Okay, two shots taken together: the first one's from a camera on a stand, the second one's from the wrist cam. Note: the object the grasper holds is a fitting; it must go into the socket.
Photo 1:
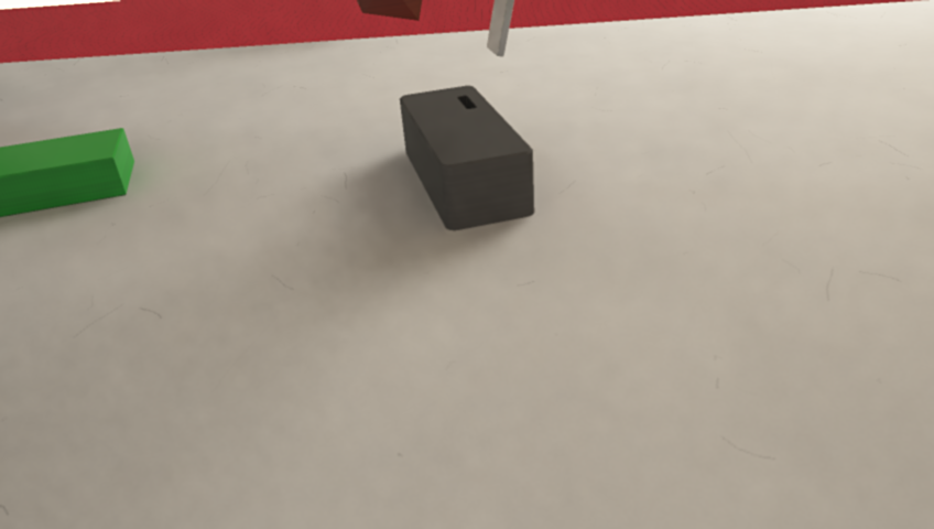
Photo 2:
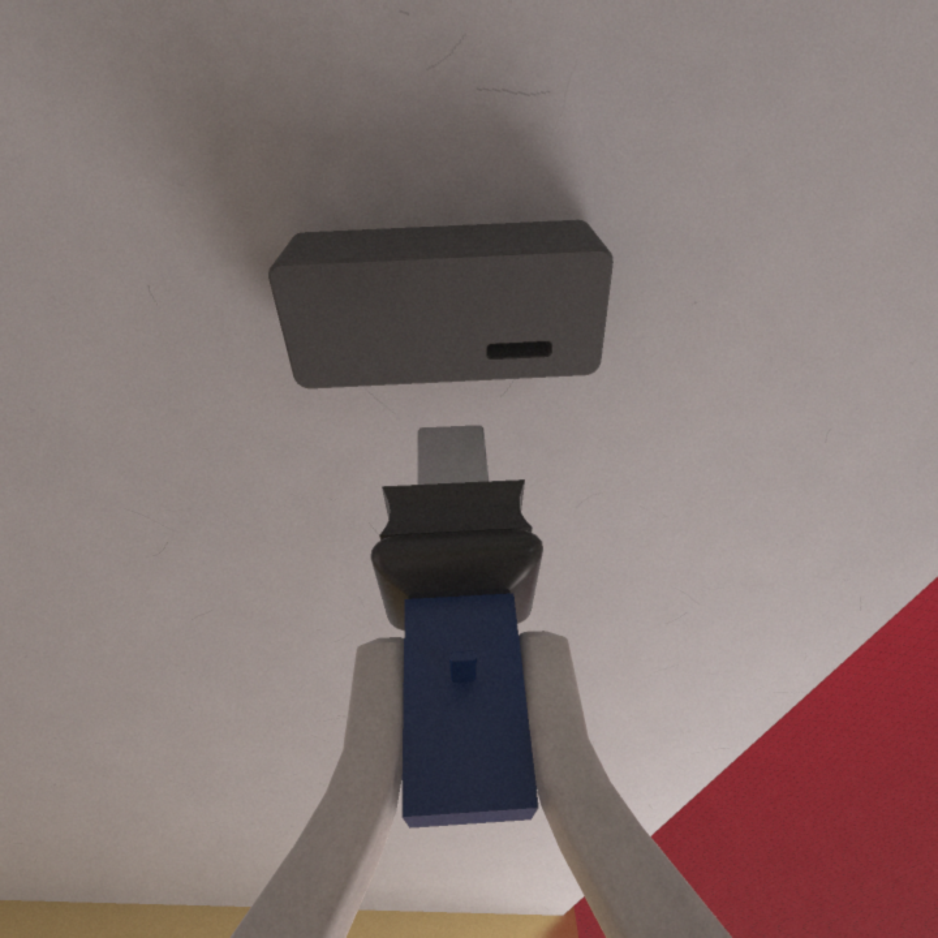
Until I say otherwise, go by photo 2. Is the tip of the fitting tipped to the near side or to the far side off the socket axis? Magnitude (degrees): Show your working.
Tip at (450, 430)
50 mm back along its center line: (462, 655)
If it were straight, that would be at (455, 616)
The difference has a component of 47.4 px to the far side
At about 3.93 px/mm, that's 47.4 / 3.93 = 12.1 mm
Its back end leans asin(12.1 / 50) = 14° that way, so its tip points to the near side
So: near side, 14°

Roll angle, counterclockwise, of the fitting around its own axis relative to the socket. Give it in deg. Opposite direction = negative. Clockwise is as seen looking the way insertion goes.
-1

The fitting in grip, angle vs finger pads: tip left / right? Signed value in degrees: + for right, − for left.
-1

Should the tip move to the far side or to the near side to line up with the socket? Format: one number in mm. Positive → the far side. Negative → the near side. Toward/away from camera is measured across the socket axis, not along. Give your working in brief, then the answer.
Photo 2: tip at (450, 430), socket at (519, 350)
Photo 1: tip at (495, 52), socket at (466, 102)
Let g be the gap along the axis, d the offset away from photo 2's camera, and s the offset to the right in photo 2
s ≈ -18.1 mm
In photo 2 it looks 12.7 mm out along the axis: 0.45 g + 0.88 d + 0.13 s = 12.7
In photo 1 it looks 16.5 mm out along the axis: 0.95 g + 0.11 d + 0.3 s = 16.5
Solving: g = 22.4 mm, d = 5.6 mm
So: -5.6

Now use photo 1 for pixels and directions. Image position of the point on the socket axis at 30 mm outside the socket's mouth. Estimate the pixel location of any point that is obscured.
(461, 22)

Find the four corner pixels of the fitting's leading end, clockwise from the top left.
(486, 47), (492, 47), (503, 57), (497, 56)

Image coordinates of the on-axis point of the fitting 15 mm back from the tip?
(502, 8)

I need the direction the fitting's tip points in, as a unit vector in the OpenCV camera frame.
[-0.16, 0.88, 0.45]

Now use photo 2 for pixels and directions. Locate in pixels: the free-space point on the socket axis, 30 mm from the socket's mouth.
(535, 416)

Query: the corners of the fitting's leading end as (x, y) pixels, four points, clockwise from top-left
(419, 427), (482, 424), (481, 432), (419, 435)

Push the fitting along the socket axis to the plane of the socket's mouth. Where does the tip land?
(449, 380)

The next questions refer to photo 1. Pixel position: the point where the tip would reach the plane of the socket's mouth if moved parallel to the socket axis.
(498, 113)
